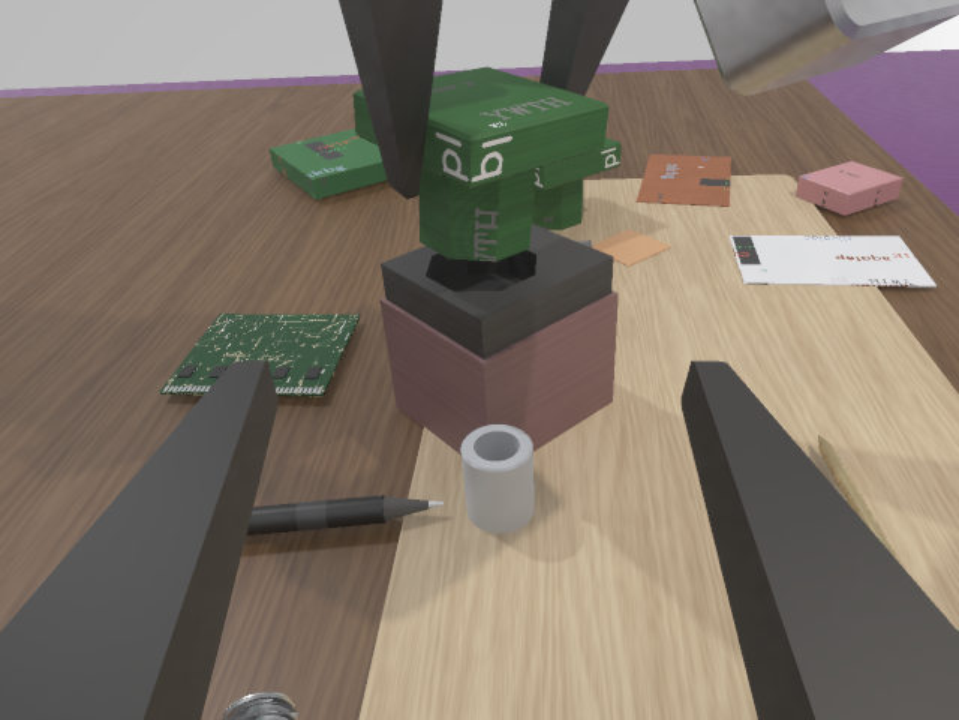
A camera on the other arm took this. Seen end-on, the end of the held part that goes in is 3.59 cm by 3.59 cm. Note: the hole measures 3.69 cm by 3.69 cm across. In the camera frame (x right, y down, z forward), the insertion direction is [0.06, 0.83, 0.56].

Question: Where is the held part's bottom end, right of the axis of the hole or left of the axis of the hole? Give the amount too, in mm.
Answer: left, 1 mm

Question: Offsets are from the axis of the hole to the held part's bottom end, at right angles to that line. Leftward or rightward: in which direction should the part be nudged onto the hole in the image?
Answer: Rightward

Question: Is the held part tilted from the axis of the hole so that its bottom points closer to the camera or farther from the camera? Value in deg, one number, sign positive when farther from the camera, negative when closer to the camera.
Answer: 1

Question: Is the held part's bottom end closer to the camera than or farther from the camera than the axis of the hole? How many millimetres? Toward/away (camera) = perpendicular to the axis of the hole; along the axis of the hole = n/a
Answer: 0 mm

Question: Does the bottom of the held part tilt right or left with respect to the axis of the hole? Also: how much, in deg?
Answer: left, 5°

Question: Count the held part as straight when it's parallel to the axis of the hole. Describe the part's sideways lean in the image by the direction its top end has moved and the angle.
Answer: Right, 5°
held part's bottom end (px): (476, 235)
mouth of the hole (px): (481, 265)
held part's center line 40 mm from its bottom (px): (479, 114)
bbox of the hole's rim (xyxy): [426, 241, 536, 291]
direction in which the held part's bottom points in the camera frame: [-0.03, 0.82, 0.57]
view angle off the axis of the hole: 63°

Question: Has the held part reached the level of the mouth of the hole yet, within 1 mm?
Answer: no
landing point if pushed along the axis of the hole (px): (478, 265)
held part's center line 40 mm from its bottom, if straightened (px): (467, 113)
